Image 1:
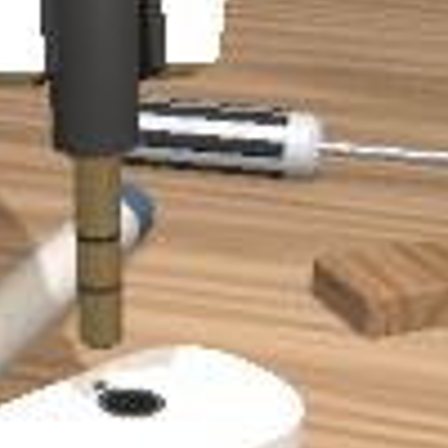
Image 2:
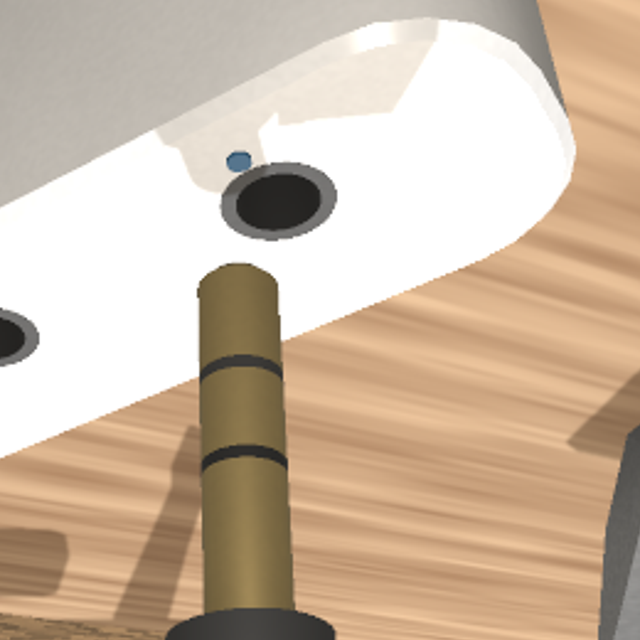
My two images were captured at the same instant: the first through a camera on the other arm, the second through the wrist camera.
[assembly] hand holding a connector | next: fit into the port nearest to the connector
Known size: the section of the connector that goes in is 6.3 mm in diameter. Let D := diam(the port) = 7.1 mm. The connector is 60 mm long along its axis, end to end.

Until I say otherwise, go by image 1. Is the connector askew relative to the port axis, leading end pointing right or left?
right
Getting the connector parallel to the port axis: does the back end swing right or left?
right
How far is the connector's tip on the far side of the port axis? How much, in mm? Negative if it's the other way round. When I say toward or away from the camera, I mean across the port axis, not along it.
0.7
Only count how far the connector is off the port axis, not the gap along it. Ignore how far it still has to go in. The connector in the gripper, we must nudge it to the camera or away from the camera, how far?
To the camera, 0.7 mm.
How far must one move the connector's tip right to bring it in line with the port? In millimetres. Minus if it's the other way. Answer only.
4.5
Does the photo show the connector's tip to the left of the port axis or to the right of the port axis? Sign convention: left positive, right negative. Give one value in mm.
4.5
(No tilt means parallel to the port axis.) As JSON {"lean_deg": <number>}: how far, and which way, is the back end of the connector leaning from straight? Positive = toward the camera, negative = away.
{"lean_deg": 2.3}
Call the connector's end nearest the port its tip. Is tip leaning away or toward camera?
away
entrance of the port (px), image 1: [131, 402]
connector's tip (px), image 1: [101, 342]
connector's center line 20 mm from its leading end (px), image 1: [97, 211]
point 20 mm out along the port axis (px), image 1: [136, 271]
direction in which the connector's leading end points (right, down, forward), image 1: [0.02, 0.93, 0.36]
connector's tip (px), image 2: [237, 279]
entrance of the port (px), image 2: [278, 202]
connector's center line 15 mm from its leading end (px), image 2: [243, 447]
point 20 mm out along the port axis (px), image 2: [305, 408]
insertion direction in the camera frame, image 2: [-0.09, -0.88, 0.46]
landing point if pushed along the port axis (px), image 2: [228, 192]
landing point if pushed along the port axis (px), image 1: [99, 399]
